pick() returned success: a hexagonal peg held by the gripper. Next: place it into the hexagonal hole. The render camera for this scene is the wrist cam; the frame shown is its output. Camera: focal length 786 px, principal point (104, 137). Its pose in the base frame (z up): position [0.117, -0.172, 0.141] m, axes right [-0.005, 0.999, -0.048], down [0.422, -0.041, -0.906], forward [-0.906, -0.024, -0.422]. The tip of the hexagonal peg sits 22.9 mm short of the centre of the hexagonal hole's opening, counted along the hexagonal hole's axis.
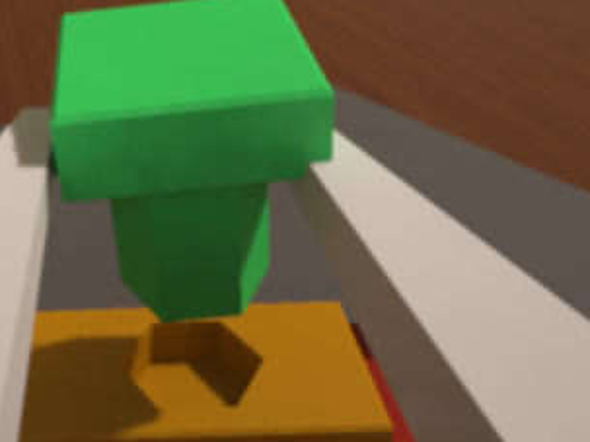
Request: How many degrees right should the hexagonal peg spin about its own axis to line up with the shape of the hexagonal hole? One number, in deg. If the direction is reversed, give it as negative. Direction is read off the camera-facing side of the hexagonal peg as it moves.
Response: 0
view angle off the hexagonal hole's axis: 49 degrees
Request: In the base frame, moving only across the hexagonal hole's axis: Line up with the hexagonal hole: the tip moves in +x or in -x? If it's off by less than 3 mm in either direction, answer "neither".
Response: neither
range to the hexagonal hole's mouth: 18.2 cm
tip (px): (194, 273)
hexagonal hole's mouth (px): (191, 361)
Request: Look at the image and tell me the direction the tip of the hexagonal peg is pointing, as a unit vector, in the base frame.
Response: [-0.10, 0.07, -0.99]
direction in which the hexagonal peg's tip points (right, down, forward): [0.12, 0.85, 0.51]
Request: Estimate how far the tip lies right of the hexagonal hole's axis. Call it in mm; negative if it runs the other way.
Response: 0.6
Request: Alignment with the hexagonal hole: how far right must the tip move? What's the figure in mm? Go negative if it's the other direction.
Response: -0.6
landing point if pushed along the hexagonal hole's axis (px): (194, 359)
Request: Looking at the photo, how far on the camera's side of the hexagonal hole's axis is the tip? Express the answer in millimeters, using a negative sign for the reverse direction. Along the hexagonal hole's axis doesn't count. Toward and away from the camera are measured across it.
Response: -0.7
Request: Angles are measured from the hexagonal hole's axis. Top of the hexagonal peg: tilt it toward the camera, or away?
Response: Away
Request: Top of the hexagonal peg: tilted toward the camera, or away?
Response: Toward
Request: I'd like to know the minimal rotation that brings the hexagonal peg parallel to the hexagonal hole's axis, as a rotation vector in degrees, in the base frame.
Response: [-4, -6, 0]
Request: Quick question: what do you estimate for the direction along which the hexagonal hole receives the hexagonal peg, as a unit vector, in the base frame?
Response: [0.00, 0.00, -1.00]
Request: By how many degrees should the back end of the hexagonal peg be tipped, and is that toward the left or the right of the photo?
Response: 3°, toward the right.
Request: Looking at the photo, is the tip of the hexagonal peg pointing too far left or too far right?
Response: It's pointing too far right.
